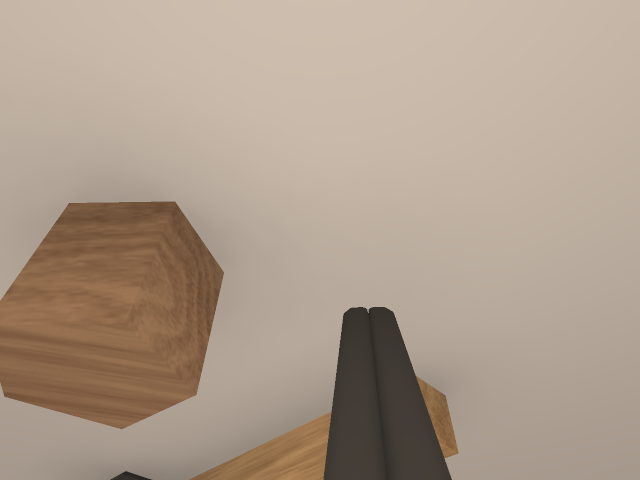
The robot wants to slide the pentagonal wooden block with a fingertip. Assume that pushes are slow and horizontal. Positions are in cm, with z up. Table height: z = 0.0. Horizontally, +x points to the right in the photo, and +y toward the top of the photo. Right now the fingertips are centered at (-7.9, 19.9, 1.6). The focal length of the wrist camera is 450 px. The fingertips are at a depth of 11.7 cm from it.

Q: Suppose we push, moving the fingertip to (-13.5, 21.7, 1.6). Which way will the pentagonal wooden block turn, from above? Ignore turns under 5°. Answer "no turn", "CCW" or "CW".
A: CCW

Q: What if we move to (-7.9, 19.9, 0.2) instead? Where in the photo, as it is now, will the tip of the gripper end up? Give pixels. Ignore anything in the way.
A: (363, 273)

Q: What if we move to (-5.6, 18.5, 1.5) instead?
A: (443, 342)
